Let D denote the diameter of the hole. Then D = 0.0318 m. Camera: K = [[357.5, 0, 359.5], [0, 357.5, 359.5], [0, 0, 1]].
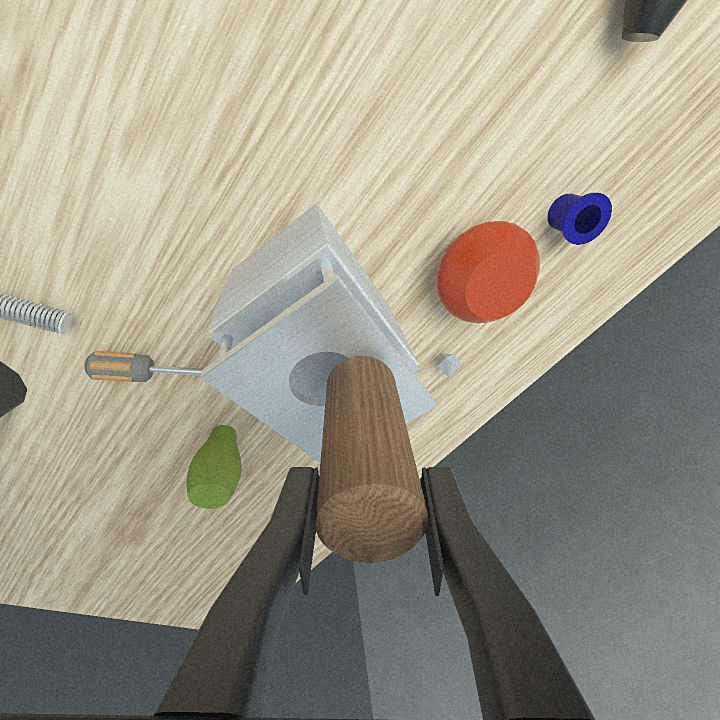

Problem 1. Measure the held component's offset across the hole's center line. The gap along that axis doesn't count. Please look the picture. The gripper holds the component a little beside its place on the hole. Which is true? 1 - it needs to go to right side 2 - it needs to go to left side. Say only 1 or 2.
2
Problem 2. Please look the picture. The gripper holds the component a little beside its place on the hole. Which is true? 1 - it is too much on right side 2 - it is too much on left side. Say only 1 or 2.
1
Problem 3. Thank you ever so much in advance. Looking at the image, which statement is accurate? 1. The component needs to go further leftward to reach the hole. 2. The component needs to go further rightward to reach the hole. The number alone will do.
1
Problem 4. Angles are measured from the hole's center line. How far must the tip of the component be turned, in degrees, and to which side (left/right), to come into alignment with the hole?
7 degrees, left
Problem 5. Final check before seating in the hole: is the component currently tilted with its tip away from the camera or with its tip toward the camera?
It is tilted with its tip 11° away from the camera.
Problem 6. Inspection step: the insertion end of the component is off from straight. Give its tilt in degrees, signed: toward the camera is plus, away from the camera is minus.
-11°
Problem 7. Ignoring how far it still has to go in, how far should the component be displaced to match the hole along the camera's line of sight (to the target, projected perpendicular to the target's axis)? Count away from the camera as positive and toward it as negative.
-5 mm
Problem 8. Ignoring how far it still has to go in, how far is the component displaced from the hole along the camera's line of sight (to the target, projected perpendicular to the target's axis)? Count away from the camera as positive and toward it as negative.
+5 mm
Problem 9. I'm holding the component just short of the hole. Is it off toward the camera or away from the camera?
It's off away from the camera.
